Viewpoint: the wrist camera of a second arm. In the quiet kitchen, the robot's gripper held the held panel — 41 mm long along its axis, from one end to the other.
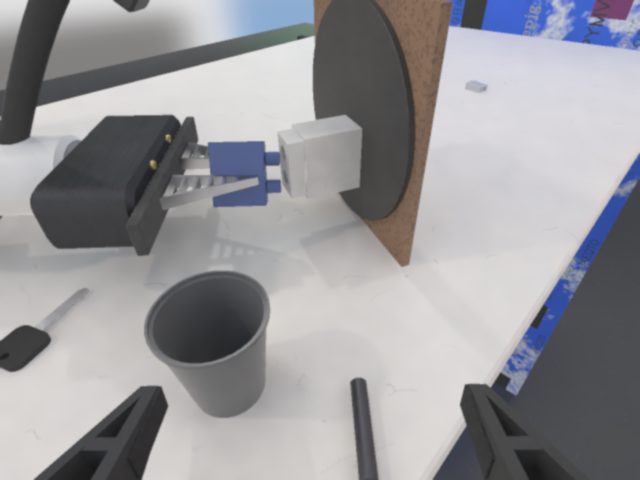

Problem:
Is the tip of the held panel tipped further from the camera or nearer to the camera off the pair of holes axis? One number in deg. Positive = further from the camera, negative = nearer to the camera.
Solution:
-15

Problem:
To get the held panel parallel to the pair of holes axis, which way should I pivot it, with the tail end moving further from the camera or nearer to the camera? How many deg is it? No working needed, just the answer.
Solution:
Nearer, 15 degrees

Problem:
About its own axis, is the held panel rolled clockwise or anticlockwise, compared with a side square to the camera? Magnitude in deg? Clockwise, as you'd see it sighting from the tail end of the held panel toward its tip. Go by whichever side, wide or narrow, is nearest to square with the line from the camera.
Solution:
Clockwise, 4 degrees

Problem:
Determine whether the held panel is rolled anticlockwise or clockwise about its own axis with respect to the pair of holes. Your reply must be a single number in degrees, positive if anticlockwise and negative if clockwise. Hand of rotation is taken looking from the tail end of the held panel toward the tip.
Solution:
+24

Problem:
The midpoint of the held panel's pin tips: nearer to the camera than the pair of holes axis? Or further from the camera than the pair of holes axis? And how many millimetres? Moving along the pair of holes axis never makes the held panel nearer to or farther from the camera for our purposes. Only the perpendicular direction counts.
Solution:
Can't tell exactly from this view: somewhere between 9.0 mm nearer and 2.0 mm further. A closer look or another angle would help.

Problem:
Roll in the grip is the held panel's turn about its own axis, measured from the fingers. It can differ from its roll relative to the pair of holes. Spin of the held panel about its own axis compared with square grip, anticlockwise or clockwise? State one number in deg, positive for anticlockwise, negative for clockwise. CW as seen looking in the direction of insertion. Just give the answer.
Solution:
+24

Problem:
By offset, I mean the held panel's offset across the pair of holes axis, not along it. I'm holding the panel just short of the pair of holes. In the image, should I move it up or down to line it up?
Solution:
up

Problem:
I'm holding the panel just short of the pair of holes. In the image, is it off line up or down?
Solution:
down
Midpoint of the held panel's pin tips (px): (280, 172)
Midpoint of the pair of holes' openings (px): (284, 165)
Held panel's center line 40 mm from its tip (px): (214, 174)
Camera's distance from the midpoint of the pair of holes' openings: 24.7 cm
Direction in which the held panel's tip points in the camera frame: [1.00, -0.03, 0.05]
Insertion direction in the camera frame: [0.93, -0.25, 0.28]
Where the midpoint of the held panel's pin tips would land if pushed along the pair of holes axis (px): (286, 171)
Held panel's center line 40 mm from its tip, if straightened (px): (215, 186)
